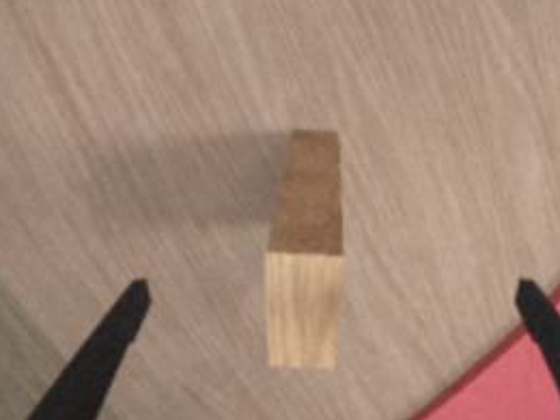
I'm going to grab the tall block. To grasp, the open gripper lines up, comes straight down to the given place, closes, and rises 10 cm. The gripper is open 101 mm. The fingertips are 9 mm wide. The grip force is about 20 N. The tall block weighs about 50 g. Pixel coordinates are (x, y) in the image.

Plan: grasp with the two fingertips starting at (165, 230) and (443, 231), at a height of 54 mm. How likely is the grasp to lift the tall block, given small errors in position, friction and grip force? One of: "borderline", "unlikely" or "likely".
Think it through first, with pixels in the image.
Way in: clear.
The fingers overlap it by 43 mm from their tips.
Width at the pads: 20 mm
Once gripped, the pads press on it head-on.
Weight: about 50 g
Center of mass: (309, 229), 2 mm horizontally from the middle of where it's gripped
The pads can hold that.
Answer: likely
